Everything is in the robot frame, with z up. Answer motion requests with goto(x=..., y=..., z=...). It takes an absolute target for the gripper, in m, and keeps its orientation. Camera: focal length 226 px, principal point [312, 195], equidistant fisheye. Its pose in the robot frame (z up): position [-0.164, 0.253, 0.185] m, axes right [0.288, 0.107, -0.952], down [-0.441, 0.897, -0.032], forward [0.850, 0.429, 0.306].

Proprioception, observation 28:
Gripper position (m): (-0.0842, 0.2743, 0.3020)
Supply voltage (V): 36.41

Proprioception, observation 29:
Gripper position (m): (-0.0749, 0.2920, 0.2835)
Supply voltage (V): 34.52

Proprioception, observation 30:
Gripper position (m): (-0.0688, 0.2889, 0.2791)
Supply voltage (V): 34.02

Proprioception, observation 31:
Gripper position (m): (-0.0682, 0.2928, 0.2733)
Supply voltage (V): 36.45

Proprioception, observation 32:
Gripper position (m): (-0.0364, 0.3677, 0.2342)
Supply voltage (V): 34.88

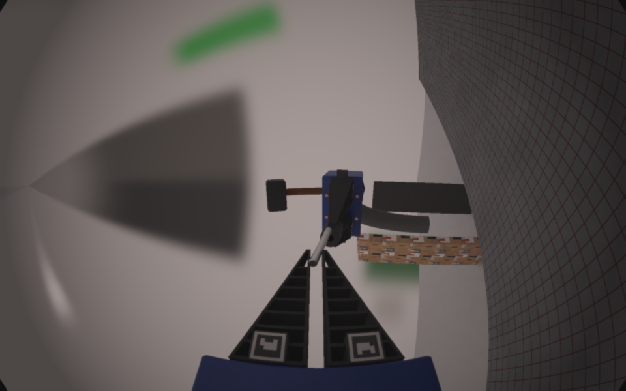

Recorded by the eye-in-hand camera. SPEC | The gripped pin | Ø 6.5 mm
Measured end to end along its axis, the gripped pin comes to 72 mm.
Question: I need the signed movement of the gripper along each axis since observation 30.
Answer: (0.0324, 0.0788, -0.0449)
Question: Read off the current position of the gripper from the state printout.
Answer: (-0.0364, 0.3677, 0.2342)
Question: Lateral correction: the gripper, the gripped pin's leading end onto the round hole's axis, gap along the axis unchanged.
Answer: goto(x=-0.0388, y=0.3764, z=0.2333)
